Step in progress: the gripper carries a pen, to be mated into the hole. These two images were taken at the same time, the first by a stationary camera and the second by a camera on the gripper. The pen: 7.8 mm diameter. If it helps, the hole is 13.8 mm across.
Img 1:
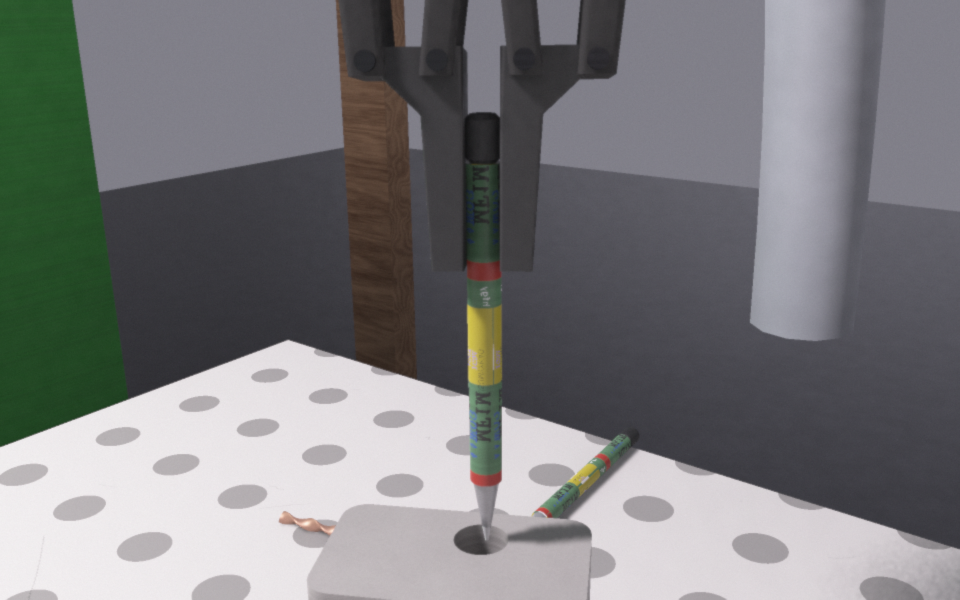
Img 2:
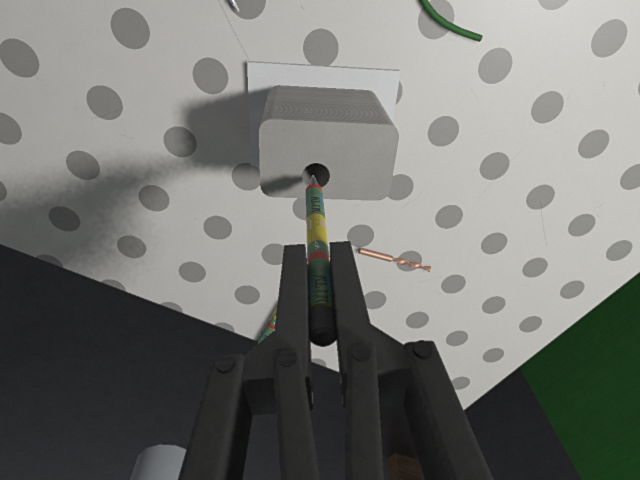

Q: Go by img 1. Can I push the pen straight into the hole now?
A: Yes. It's lined up and straight, so slide it straight in.
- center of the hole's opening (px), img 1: (481, 539)
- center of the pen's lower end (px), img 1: (486, 539)
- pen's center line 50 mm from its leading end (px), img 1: (484, 353)
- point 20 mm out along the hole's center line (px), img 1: (480, 468)
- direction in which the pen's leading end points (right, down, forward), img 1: [0.01, 0.95, 0.31]
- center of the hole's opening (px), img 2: (315, 176)
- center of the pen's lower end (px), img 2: (312, 175)
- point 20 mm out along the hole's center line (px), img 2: (317, 194)
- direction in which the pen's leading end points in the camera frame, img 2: [-0.05, -0.55, 0.84]
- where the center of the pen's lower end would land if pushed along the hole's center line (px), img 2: (312, 175)
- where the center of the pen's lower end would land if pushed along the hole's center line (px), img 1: (486, 540)
